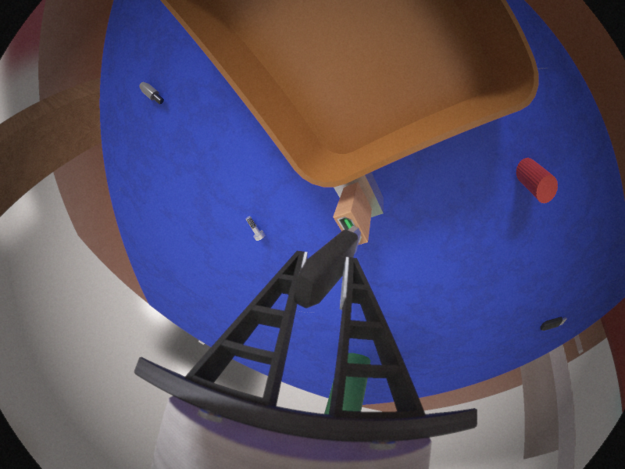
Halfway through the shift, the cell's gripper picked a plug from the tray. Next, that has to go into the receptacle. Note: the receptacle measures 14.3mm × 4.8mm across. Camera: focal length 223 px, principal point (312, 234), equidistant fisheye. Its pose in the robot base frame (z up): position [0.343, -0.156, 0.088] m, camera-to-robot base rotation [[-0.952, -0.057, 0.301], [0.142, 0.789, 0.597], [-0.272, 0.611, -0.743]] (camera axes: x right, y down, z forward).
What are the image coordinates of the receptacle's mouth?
(350, 230)
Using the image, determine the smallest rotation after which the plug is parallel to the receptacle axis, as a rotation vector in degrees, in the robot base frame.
[-16, -13, 0]
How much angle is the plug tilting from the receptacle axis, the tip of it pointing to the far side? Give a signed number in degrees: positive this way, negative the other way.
14
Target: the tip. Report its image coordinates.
(354, 240)
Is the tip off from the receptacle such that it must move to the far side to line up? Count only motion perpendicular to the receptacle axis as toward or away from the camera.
No
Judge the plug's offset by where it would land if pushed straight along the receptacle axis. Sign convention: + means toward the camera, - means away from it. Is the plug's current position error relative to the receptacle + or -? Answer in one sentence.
The error is -.
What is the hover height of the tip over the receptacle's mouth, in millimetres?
2.3 mm
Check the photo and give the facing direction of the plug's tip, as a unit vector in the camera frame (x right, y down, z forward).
[0.51, -0.34, 0.79]
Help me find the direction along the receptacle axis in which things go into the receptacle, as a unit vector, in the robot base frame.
[0.00, 0.00, -1.00]
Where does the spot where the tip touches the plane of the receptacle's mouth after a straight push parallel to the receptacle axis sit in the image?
(355, 237)
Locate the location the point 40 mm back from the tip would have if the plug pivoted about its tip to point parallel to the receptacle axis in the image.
(336, 317)
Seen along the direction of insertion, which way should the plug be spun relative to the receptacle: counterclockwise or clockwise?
It should be spun counterclockwise.
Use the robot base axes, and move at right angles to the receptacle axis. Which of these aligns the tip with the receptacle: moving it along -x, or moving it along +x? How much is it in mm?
+x, 1.8 mm
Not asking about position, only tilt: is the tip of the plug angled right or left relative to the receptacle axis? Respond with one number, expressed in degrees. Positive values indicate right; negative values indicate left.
16
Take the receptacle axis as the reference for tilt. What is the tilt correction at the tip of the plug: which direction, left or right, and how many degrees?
Left, 16°
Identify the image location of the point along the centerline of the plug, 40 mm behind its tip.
(308, 287)
